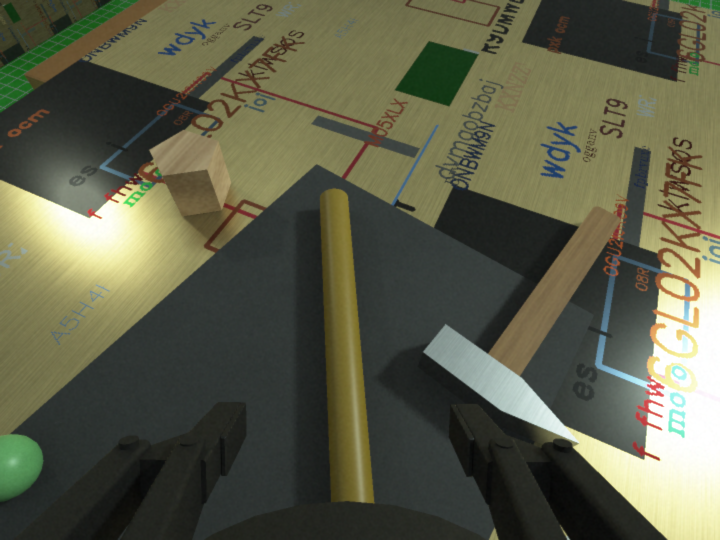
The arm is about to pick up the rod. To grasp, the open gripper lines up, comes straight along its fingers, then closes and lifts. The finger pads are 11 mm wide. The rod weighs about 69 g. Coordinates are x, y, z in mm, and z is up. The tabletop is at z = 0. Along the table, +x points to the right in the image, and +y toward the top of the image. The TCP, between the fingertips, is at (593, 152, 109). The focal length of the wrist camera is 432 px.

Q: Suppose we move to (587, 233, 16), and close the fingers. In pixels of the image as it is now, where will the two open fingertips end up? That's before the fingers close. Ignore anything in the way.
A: (287, 322) and (395, 324)

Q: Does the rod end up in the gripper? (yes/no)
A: yes

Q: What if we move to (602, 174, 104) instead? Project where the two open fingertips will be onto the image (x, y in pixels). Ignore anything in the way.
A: (284, 360) and (466, 362)

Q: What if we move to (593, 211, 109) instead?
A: (268, 267) and (432, 269)

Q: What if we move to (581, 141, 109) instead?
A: (203, 455) and (415, 456)

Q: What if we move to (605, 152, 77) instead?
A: (295, 440) and (465, 441)

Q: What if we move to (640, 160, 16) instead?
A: (375, 452) and (502, 452)

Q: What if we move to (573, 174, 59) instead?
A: (232, 399) and (379, 400)

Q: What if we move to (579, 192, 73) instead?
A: (245, 348) and (393, 349)

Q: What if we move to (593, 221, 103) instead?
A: (272, 256) and (427, 258)
